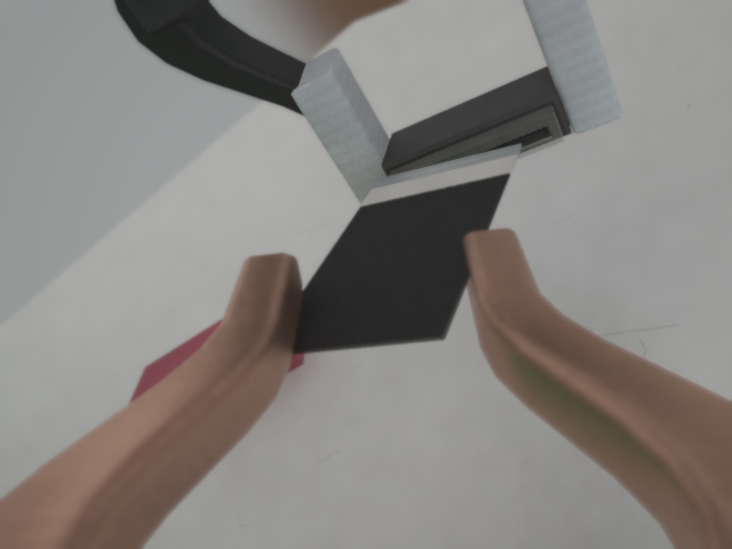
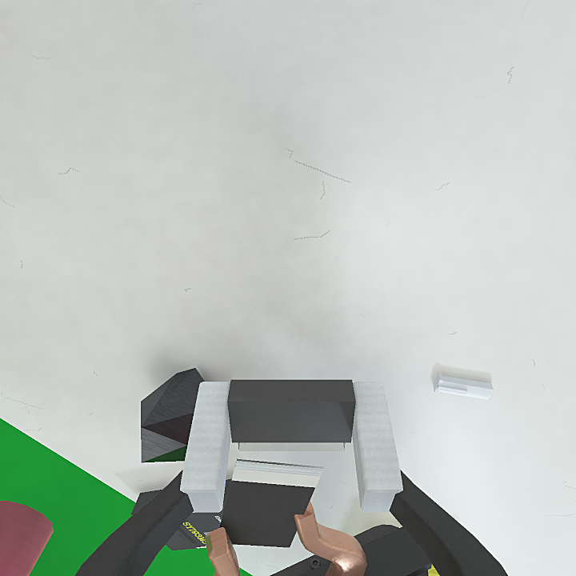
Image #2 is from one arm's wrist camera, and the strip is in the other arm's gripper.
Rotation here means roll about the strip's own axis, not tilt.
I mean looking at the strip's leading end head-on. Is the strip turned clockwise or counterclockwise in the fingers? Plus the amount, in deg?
clockwise, 18 degrees
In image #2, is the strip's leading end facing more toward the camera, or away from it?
toward
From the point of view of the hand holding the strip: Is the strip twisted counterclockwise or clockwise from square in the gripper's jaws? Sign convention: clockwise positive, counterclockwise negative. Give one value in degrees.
-18
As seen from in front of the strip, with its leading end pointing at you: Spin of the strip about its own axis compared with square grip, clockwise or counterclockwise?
clockwise
